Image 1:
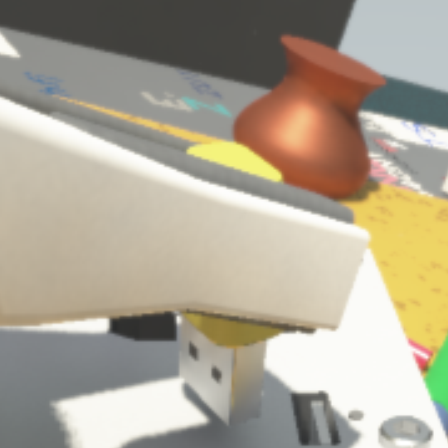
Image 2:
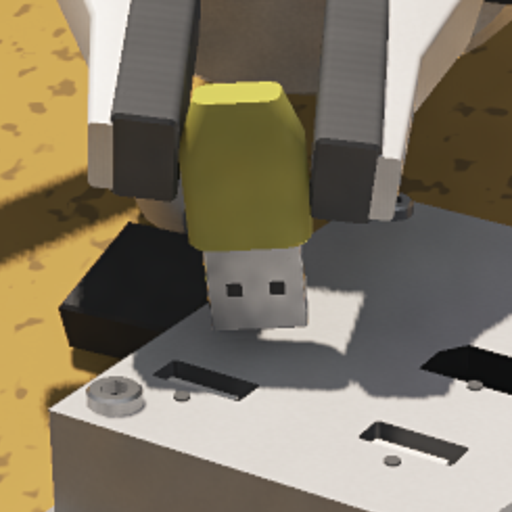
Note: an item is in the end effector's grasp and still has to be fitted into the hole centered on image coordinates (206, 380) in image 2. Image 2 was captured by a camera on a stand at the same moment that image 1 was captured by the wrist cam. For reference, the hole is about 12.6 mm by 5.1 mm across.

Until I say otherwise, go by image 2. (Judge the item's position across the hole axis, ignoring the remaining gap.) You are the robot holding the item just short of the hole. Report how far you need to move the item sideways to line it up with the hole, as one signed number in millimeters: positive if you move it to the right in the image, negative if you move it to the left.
-6.8 mm
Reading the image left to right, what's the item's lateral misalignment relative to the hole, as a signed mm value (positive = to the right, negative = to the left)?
+6.8 mm
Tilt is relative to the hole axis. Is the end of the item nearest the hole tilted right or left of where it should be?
right
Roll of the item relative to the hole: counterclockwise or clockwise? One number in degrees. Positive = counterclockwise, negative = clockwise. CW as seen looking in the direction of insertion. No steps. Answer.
29
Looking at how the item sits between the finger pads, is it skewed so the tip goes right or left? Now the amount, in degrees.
Right, 10°
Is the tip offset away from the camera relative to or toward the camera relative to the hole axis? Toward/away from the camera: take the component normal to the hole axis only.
Away
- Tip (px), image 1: [218, 396]
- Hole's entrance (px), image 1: [314, 417]
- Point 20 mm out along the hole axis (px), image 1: [324, 271]
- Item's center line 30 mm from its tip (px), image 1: [234, 165]
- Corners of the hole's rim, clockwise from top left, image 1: [289, 391], [327, 391], [341, 444], [300, 445]
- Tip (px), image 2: [260, 322]
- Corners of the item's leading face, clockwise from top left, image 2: [214, 316], [308, 311], [308, 327], [212, 332]
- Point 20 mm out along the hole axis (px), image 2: [204, 229]
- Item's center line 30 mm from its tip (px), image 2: [237, 94]
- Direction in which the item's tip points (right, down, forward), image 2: [0.02, 0.85, 0.53]
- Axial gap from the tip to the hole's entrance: 3.1 mm
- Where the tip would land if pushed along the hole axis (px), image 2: [260, 343]
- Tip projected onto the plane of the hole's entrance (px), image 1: [218, 417]
